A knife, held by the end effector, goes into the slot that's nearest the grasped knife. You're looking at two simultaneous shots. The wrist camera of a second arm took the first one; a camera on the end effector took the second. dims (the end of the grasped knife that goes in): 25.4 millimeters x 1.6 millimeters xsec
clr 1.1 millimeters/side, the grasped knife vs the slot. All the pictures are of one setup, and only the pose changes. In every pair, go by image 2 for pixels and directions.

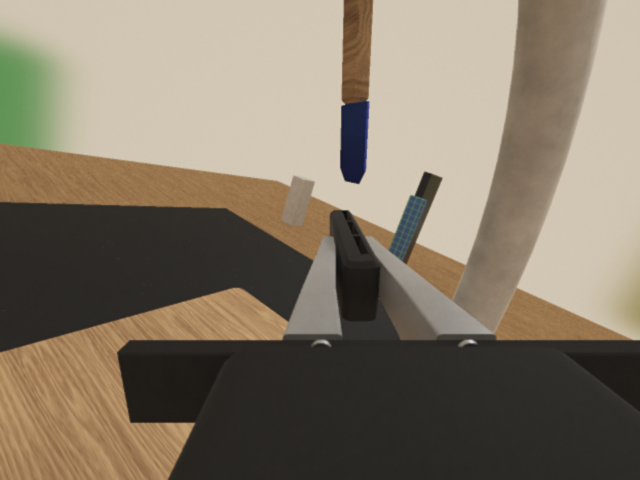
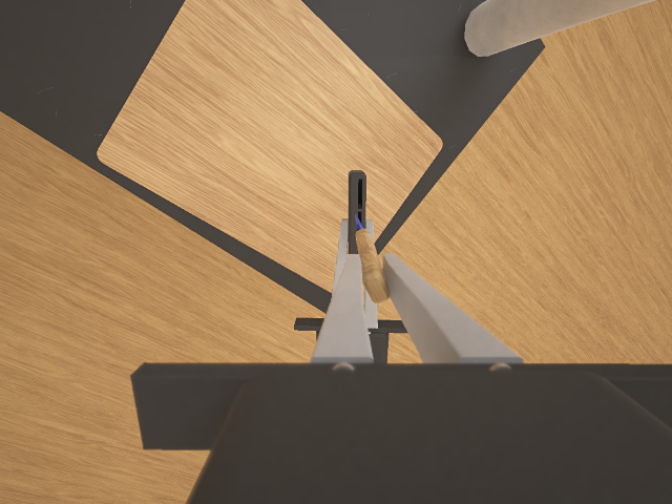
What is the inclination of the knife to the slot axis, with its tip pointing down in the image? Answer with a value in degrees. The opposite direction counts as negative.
0

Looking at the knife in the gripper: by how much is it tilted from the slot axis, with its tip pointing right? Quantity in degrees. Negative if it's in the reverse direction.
0

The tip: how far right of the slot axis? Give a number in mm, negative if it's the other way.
0

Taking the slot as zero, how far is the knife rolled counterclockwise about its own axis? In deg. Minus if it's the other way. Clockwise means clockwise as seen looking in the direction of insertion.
26

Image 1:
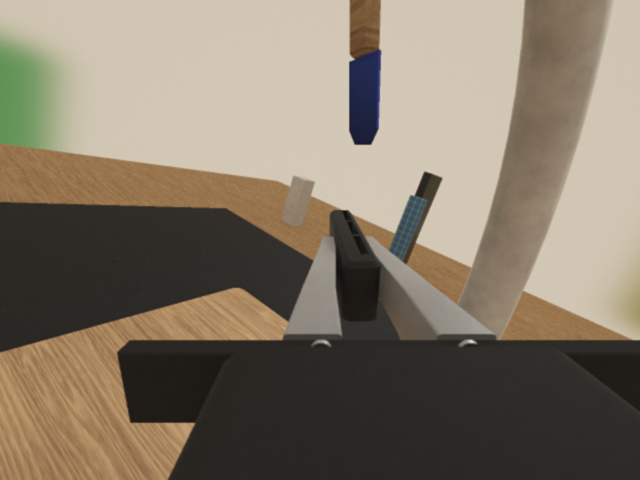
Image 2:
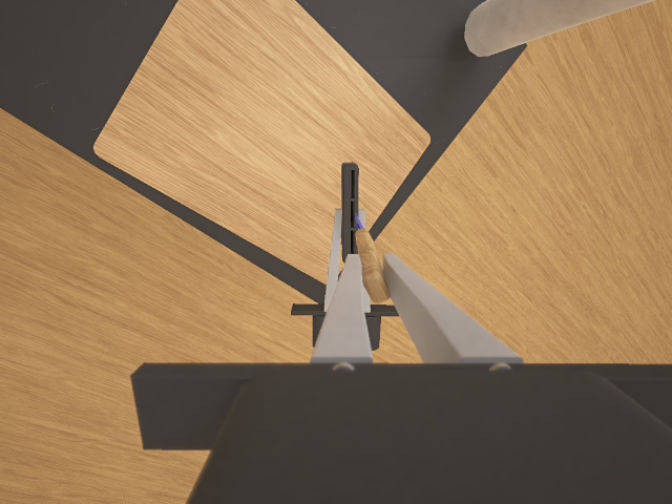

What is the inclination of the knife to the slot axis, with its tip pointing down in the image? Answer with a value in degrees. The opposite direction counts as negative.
0

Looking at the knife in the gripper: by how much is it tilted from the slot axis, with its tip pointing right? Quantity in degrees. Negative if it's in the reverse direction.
2

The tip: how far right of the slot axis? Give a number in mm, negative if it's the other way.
4

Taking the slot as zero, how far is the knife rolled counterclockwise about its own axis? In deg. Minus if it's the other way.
27

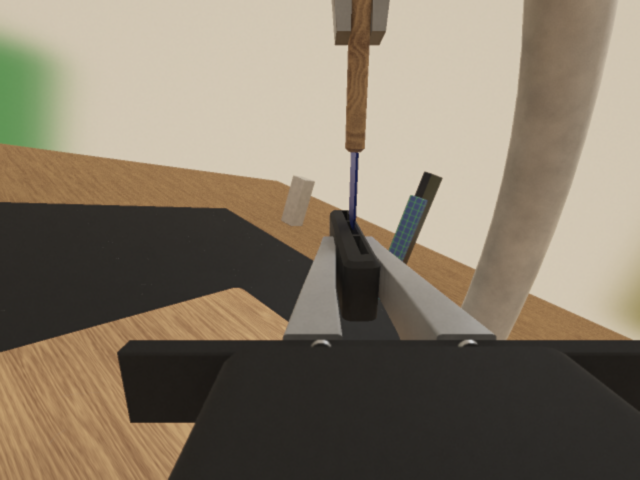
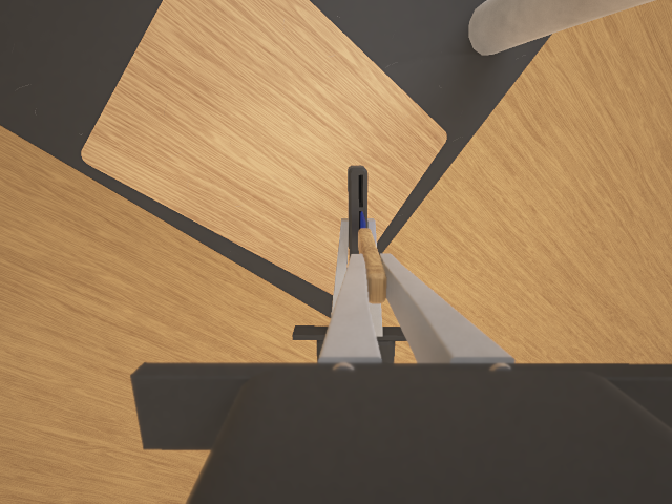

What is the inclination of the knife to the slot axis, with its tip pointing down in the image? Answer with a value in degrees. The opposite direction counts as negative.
0

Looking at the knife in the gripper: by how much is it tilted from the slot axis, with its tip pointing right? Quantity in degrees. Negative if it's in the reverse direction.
0

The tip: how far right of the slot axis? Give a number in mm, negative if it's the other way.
0

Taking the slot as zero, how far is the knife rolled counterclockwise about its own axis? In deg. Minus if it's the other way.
-1

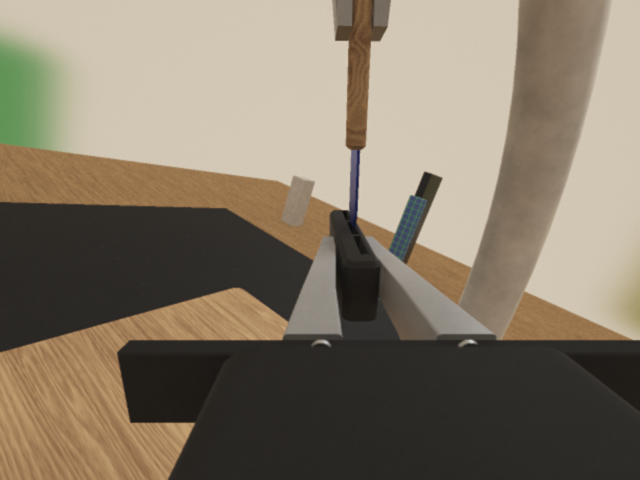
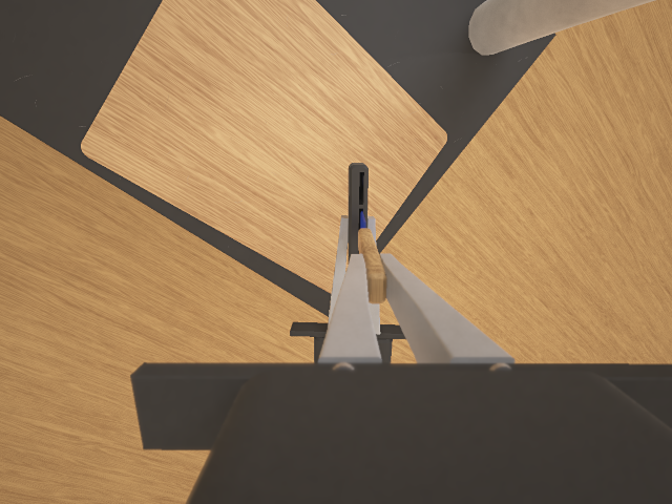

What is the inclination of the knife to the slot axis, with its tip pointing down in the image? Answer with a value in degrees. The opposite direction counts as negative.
0

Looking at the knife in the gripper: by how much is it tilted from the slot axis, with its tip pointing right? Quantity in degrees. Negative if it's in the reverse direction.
0

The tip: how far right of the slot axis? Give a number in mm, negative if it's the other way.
0

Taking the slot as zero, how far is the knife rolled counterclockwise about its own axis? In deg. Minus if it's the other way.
0

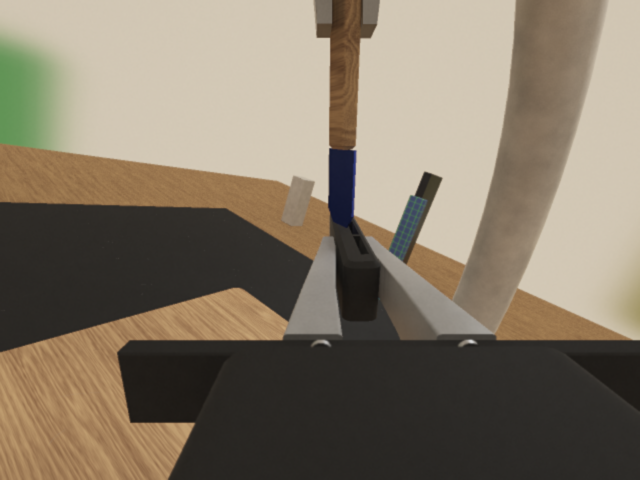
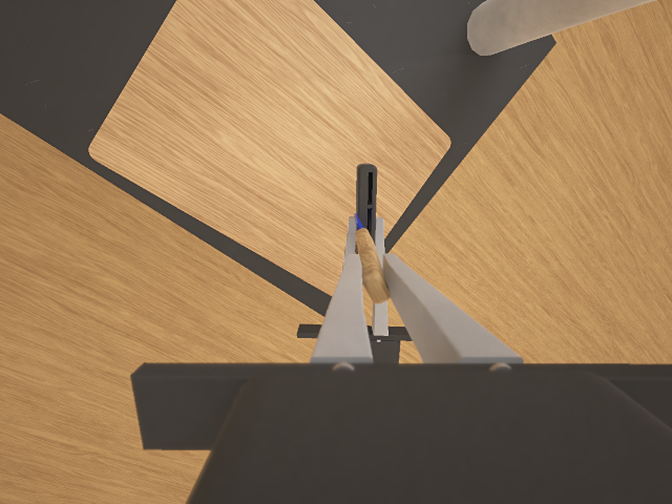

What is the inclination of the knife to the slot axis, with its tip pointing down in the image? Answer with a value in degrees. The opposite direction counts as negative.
-2

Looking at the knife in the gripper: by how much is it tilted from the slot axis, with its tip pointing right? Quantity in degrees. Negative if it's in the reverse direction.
0

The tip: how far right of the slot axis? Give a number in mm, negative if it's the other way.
-8

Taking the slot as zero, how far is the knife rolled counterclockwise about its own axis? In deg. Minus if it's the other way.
28

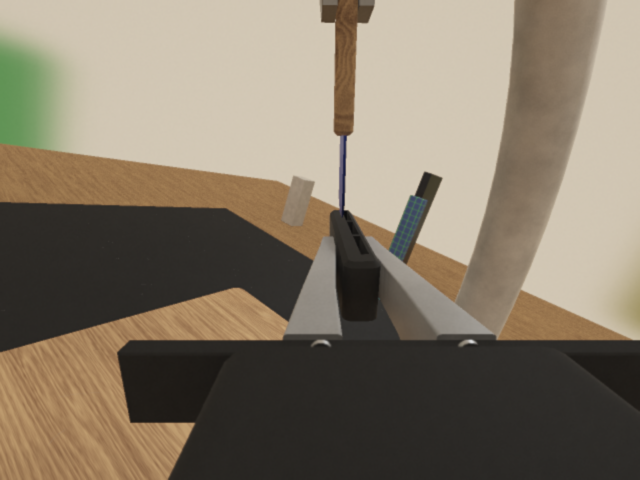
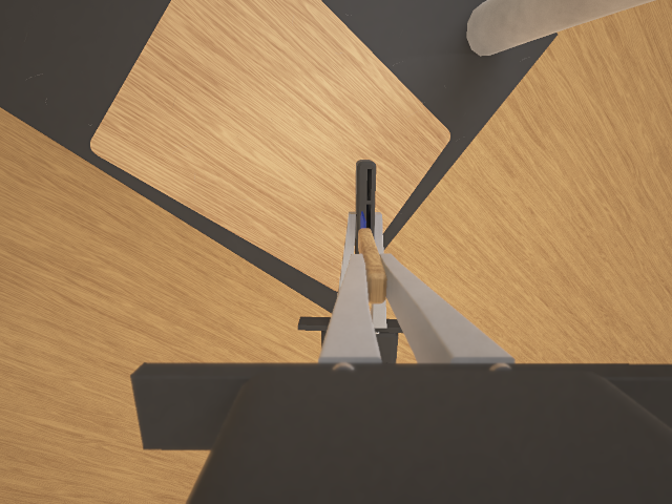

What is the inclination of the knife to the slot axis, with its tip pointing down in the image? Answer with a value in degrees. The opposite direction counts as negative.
0

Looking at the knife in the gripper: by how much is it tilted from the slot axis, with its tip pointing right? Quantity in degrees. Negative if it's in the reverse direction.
0

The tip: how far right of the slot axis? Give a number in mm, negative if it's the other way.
-7

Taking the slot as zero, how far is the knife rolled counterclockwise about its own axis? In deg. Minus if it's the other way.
-1
